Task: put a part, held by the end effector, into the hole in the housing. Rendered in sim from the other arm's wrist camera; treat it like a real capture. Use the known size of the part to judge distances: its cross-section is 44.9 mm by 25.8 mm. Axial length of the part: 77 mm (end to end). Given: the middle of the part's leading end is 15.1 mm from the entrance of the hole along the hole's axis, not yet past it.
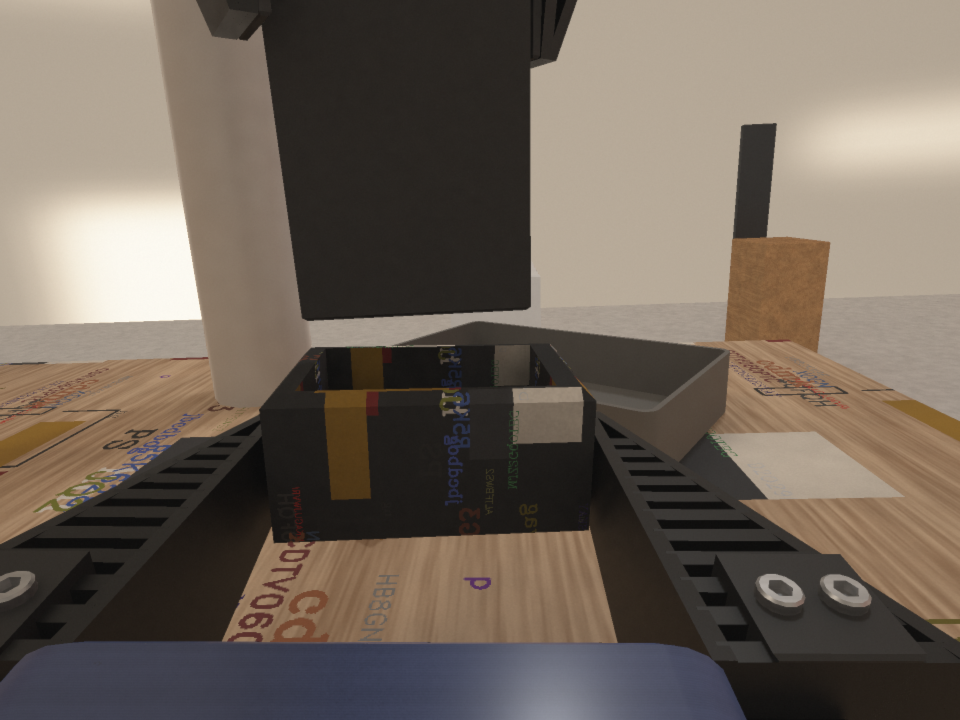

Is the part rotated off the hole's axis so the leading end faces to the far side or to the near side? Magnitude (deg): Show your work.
Leading end at (419, 301)
50 mm back along its center line: (402, 44)
If it were straight, that would be at (412, 47)
The difference has a component of 4.0 px to the near side
At about 1.33 px/mm, that's 4.0 / 1.33 = 3.0 mm
Its back end leans asin(3.0 / 50) = 3° that way, so its leading end points to the far side
So: far side, 3°

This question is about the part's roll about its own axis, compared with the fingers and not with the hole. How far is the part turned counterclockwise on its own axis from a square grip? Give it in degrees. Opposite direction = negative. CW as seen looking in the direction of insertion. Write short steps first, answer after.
Across its leading end, its midline runs from (318, 306) to (517, 296)
Square in the fingers, that would run from (322, 317) to (501, 287)
So it's rolled about 27° clockwise
So: -27

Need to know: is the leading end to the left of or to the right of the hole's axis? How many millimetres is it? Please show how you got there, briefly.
Leading end at (419, 301), hole at (428, 364)
Gap along the axis ≈ 15.1 mm
Pushed straight in, it lands at (420, 367)
Its miss has a component of 7.7 px left
Scale that way ≈ 4.41 px/mm
Offset = 7.7 / 4.41 = 1.7 mm
So: left, 1.7 mm

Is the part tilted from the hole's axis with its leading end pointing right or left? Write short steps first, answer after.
Leading end at (419, 301)
50 mm back along its center line: (402, 44)
If it were straight, that would be at (412, 47)
The difference has a component of 10.2 px left
At about 5.23 px/mm, that's 10.2 / 5.23 = 2.0 mm
Its back end leans asin(2.0 / 50) = 2° that way, so its leading end points right
So: right

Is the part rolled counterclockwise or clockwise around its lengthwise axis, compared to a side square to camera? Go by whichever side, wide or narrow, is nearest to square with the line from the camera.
clockwise

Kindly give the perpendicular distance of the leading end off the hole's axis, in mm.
2.4 mm
